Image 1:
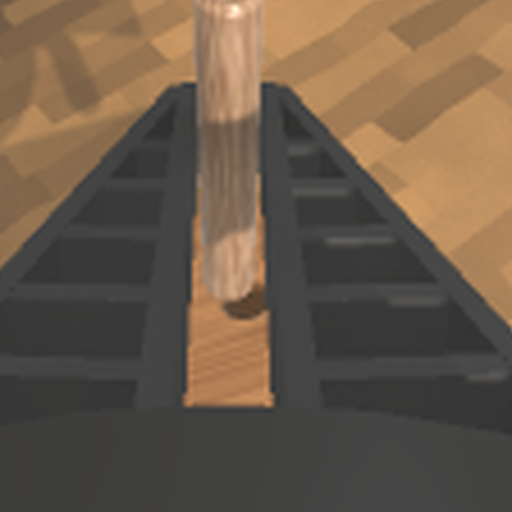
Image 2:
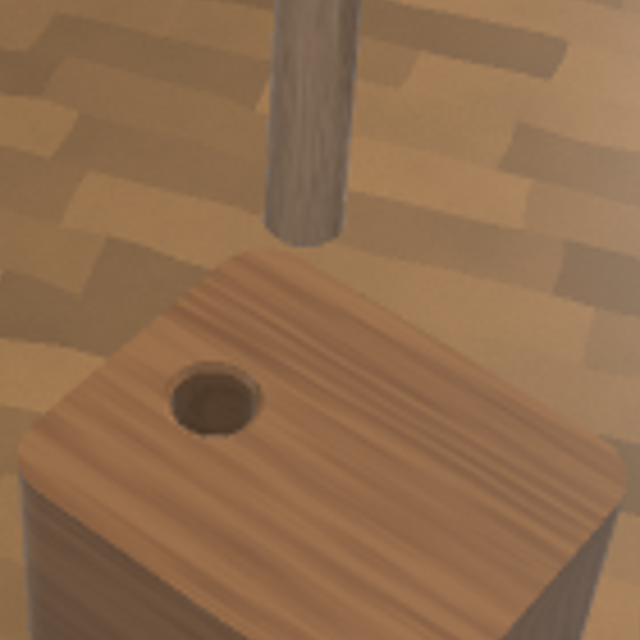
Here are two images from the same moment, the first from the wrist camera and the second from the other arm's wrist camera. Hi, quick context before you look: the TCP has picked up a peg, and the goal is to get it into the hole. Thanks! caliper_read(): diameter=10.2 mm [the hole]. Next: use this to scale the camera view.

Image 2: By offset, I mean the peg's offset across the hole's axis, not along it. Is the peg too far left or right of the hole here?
right
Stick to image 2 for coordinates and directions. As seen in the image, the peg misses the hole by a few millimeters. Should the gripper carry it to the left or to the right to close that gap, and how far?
To the left, 9 mm
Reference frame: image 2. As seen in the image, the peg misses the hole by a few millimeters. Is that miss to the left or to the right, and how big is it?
To the right, 9 mm
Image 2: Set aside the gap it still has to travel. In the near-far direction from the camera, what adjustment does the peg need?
Move it nearer the camera.
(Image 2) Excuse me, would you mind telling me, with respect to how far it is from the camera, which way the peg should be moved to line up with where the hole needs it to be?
Nearer the camera
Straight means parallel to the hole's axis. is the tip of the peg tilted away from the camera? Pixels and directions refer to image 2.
no
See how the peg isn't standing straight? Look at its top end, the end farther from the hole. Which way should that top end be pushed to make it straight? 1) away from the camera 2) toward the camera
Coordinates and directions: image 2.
2
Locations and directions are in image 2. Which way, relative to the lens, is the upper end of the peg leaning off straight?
Away from the lens
